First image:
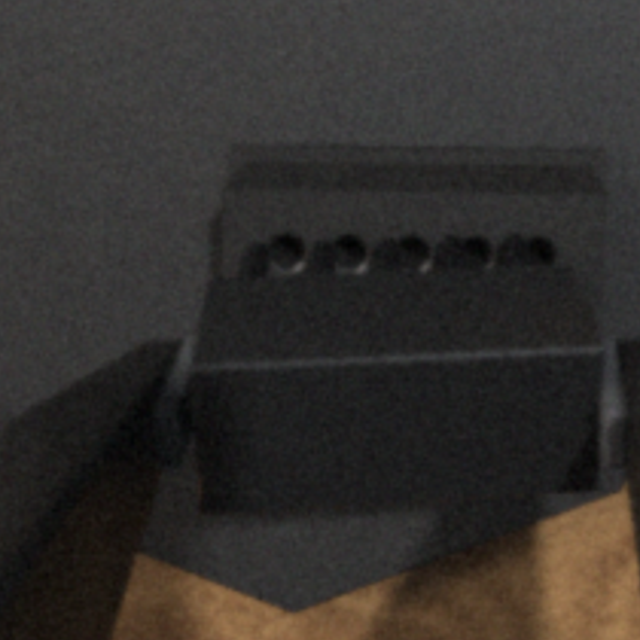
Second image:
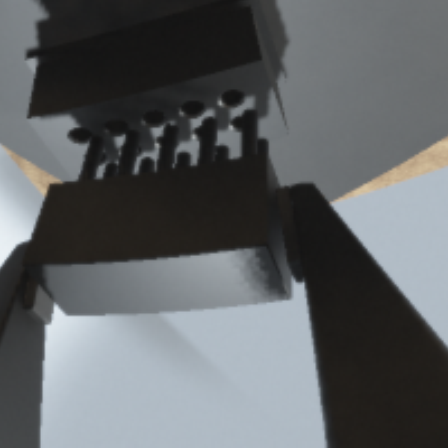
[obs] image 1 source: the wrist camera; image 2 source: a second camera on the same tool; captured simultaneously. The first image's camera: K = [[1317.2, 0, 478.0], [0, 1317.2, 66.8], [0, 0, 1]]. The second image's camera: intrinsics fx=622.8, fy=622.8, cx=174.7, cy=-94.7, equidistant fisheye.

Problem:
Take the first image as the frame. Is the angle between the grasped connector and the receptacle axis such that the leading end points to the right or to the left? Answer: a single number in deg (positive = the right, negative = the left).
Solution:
-8
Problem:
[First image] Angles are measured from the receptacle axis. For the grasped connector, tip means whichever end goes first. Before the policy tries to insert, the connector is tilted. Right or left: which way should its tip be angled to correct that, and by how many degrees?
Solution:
Right, 8 degrees
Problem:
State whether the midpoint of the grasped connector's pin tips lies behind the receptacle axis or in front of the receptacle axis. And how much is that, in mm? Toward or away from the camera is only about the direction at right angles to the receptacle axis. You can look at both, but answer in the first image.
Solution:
1.2 mm in front
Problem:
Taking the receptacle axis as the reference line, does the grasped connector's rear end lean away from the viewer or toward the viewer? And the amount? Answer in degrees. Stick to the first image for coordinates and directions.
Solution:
7 degrees away
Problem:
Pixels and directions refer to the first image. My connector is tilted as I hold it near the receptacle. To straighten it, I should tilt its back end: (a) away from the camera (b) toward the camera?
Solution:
b
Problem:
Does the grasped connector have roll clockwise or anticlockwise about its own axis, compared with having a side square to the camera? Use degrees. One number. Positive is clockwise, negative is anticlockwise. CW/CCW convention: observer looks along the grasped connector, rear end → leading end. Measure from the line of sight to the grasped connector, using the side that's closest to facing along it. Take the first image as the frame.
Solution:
4
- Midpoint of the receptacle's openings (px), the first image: x=412, y=284
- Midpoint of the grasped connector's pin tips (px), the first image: x=387, y=277
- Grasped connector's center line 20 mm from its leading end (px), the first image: x=395, y=358
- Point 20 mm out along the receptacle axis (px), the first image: x=403, y=340
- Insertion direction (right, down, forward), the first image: [0.00, -0.15, 0.99]
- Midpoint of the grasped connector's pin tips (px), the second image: x=177, y=143
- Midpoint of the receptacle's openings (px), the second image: x=160, y=131
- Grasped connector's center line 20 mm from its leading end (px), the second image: x=165, y=220
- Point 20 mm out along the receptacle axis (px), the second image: x=163, y=213
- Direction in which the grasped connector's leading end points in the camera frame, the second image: [0.11, -0.39, 0.91]
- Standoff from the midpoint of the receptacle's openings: 2.7 mm
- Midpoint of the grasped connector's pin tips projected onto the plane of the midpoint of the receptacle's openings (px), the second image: x=177, y=132
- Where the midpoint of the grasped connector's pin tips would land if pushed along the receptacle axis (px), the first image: x=388, y=271
